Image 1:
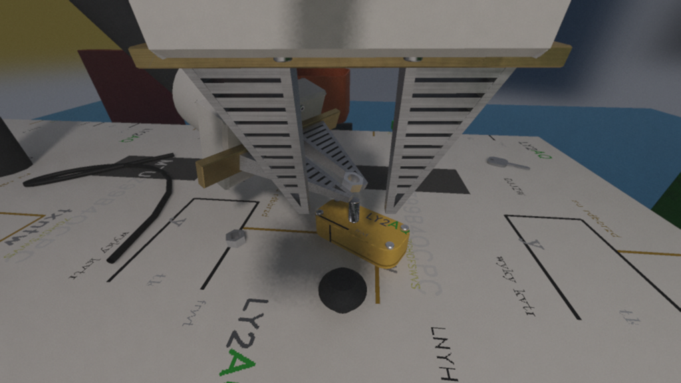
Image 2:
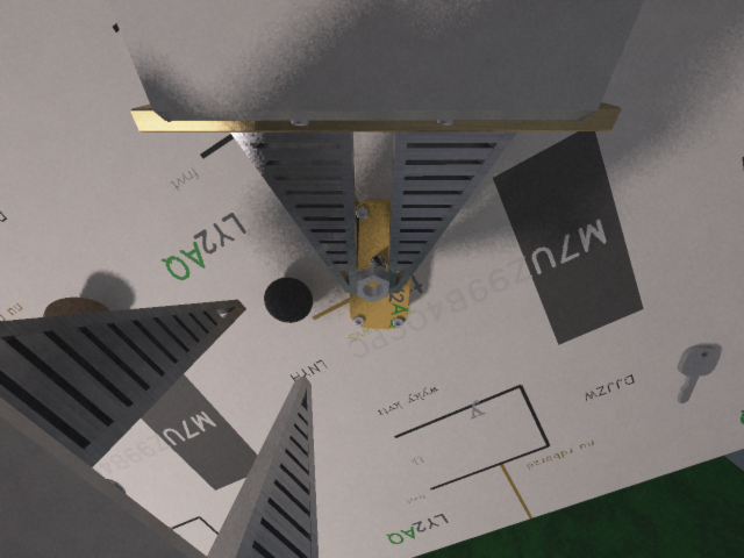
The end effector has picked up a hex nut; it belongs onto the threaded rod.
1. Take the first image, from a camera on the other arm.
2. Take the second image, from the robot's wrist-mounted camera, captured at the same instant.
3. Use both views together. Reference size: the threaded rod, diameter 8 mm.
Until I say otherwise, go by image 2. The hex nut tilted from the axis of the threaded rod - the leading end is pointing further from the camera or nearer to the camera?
nearer

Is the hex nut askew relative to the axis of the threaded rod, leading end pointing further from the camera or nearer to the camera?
nearer

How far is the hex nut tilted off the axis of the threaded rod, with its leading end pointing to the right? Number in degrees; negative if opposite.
-1

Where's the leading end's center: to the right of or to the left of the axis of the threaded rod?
left

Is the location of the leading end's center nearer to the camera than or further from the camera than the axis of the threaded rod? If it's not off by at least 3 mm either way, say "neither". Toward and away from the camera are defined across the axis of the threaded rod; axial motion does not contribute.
neither

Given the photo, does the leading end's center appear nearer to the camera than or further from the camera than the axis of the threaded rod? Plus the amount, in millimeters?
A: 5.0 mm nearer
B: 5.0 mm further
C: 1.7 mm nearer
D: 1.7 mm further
C

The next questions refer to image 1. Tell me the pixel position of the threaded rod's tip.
[354, 199]

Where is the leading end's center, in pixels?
[350, 186]

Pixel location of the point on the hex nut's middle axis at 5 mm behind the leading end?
[352, 180]

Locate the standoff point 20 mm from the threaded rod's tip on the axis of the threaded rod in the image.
[355, 174]

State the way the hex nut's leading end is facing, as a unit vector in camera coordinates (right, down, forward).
[-0.27, 0.72, 0.64]

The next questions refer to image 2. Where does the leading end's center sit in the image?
[372, 279]

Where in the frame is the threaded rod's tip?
[378, 273]

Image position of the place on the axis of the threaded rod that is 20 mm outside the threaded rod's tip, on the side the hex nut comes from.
[379, 289]

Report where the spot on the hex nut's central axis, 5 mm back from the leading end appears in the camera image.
[372, 286]

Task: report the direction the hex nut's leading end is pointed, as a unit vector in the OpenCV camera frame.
[-0.02, -0.60, 0.80]

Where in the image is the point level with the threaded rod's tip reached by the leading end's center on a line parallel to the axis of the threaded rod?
[372, 270]

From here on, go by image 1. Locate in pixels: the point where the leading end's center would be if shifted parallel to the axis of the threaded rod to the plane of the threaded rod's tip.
[350, 201]
